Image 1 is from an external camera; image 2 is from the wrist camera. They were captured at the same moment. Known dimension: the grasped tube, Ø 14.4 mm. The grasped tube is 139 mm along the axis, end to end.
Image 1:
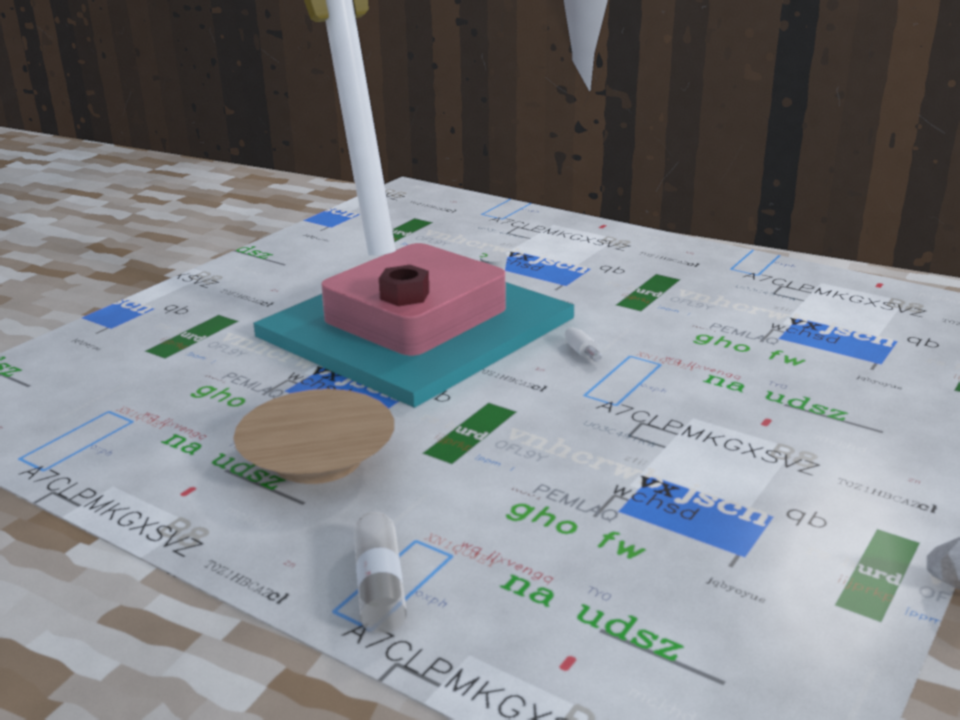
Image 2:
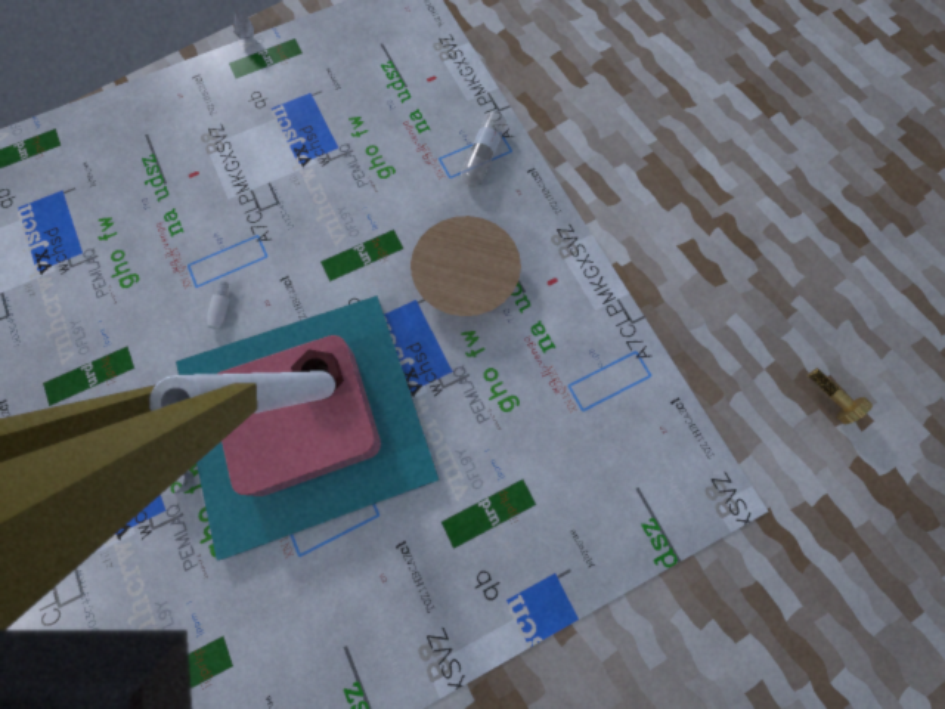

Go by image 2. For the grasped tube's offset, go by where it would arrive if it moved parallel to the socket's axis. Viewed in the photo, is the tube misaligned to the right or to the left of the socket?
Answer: Right
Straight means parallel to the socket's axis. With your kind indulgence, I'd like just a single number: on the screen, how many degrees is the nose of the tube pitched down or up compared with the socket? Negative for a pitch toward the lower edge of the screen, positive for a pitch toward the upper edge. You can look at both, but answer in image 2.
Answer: +15°
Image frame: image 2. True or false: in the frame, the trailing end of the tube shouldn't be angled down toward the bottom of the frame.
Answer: True
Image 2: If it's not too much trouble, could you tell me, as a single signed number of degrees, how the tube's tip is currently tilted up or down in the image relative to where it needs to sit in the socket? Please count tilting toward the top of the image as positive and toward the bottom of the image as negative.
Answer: +15°
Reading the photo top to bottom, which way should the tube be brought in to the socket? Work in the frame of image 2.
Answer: Toward the top
